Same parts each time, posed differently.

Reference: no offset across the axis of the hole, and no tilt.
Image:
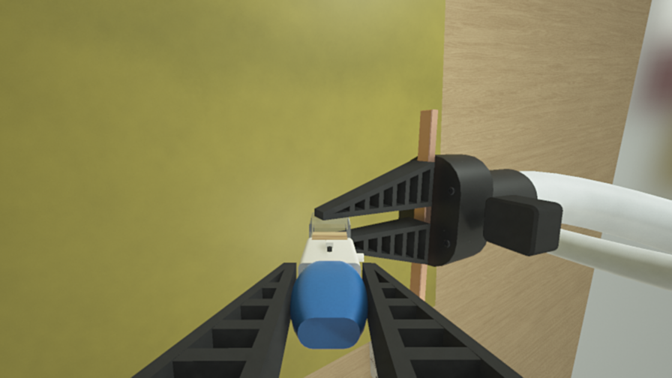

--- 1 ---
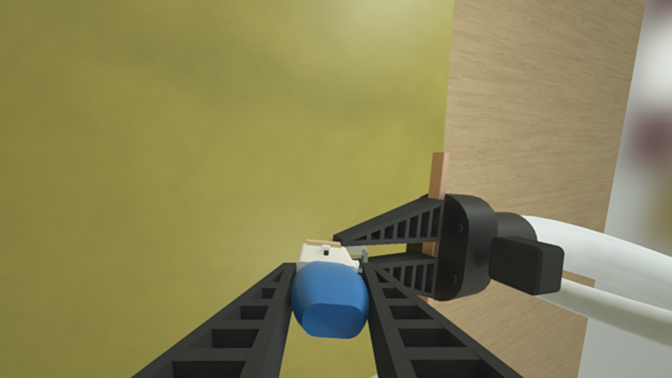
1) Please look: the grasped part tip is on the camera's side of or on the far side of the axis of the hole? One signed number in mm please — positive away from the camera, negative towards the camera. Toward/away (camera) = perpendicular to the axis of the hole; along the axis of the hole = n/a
-11.8
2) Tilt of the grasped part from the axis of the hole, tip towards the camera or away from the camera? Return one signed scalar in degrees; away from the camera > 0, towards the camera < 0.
0
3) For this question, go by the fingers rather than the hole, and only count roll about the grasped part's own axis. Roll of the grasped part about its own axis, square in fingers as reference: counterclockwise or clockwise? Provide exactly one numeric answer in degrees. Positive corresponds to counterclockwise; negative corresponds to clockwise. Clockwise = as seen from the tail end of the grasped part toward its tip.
-6
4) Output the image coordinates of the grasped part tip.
[322, 247]
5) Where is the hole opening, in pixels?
[347, 260]
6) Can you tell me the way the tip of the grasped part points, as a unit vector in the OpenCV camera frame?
[-0.09, -0.06, 0.99]

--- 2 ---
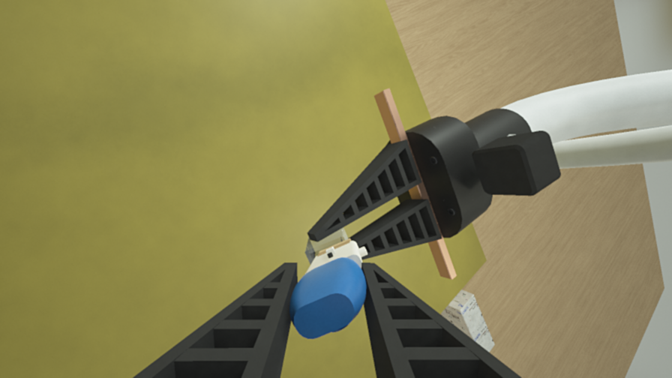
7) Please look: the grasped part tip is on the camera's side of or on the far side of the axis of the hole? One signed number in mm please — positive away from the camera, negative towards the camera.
-2.7
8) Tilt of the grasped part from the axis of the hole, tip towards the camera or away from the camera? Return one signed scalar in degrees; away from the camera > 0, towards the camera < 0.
9
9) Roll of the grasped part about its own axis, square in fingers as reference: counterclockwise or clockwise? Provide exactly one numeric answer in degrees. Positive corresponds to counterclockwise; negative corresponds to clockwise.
25
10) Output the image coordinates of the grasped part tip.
[337, 250]
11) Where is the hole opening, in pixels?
[328, 253]
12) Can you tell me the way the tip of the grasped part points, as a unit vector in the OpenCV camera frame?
[0.05, -0.02, 1.00]

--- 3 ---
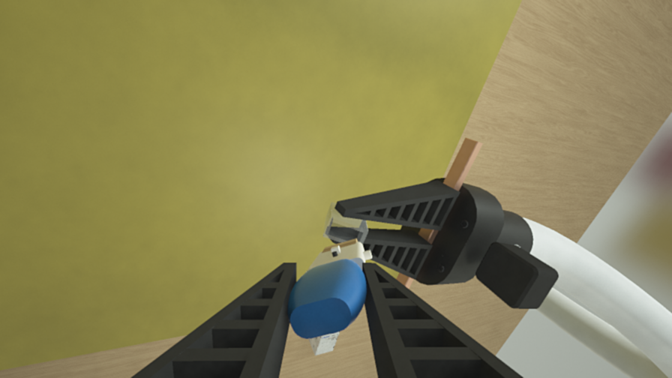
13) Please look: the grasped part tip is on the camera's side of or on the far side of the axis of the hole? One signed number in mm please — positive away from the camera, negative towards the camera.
4.2
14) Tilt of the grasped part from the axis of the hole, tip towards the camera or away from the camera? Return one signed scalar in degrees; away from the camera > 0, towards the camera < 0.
15
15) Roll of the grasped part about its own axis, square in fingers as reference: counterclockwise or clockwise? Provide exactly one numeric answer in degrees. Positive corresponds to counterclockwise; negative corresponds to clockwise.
17
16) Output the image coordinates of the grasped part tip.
[342, 249]
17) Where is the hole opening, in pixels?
[345, 233]
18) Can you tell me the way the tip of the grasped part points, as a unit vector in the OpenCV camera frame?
[0.10, -0.04, 0.99]

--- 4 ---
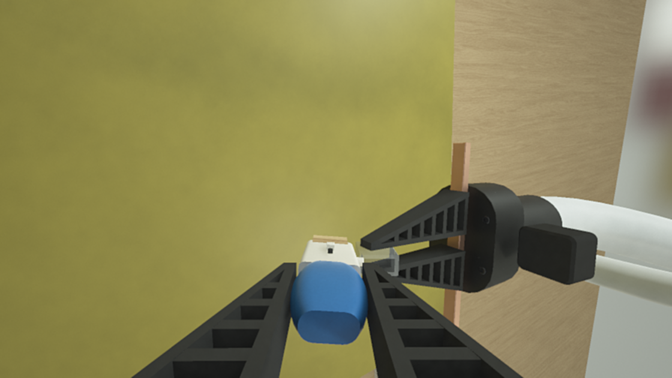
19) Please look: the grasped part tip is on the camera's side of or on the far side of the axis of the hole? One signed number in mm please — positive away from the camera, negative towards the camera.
-21.1
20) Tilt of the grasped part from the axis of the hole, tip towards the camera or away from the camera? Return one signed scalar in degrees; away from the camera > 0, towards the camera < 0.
0
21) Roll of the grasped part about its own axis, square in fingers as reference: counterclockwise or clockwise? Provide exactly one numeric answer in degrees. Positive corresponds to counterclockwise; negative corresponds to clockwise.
-4
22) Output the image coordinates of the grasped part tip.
[329, 242]
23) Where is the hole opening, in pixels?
[378, 265]
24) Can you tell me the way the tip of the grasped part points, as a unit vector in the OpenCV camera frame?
[-0.02, -0.12, 0.99]

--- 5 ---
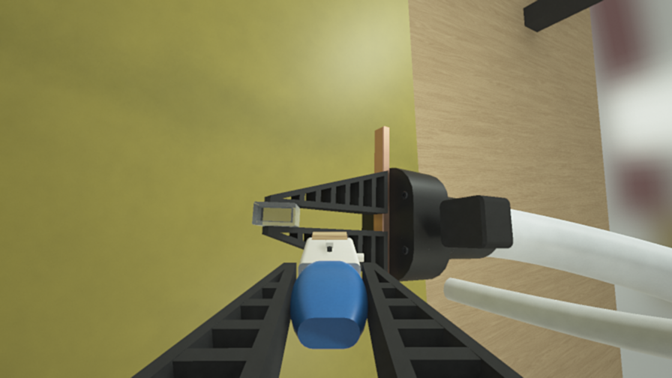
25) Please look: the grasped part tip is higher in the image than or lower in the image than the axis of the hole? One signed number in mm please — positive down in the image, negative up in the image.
11.9
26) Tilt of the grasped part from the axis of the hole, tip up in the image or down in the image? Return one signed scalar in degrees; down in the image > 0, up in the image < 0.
-19
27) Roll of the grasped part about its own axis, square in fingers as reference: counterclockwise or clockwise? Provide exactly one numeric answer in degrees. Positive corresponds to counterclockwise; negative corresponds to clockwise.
0
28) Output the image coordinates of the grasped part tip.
[329, 238]
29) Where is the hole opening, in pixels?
[274, 213]
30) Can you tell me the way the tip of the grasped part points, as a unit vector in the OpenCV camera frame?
[-0.02, -0.17, 0.98]

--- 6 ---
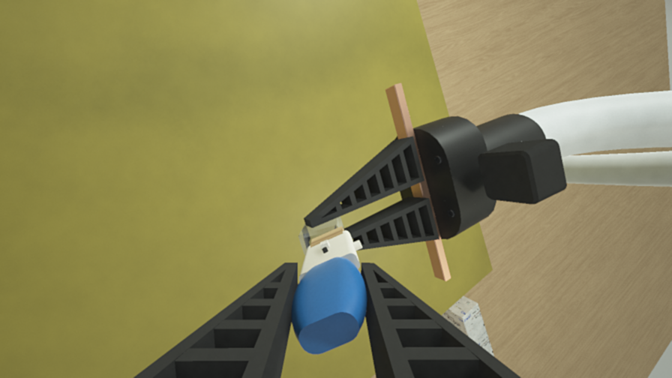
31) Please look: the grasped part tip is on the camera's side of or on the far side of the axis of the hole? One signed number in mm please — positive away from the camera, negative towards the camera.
-4.4
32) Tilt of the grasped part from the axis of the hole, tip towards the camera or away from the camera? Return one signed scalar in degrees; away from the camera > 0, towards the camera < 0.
2
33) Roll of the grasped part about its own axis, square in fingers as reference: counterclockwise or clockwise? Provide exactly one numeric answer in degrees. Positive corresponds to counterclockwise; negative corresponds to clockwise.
25
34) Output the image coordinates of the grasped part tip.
[329, 238]
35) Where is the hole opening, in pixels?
[320, 240]
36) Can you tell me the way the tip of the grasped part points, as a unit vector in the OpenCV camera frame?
[-0.02, -0.17, 0.98]

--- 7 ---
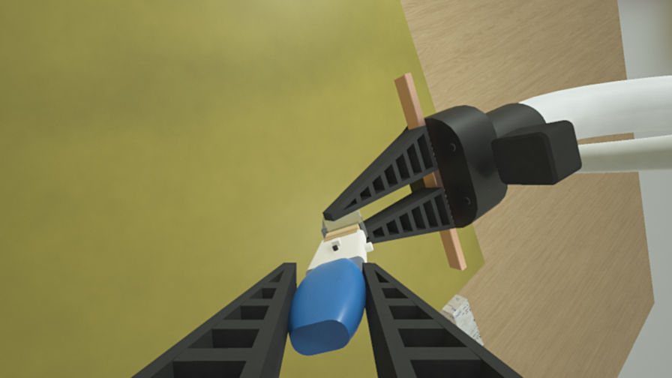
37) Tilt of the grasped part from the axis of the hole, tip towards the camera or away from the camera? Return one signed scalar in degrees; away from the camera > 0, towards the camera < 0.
-2
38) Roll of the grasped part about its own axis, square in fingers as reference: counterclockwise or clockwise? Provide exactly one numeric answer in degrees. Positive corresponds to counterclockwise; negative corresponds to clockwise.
21
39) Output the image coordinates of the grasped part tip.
[344, 234]
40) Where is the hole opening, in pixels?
[344, 233]
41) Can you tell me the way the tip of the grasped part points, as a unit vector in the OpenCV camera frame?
[0.12, -0.22, 0.97]
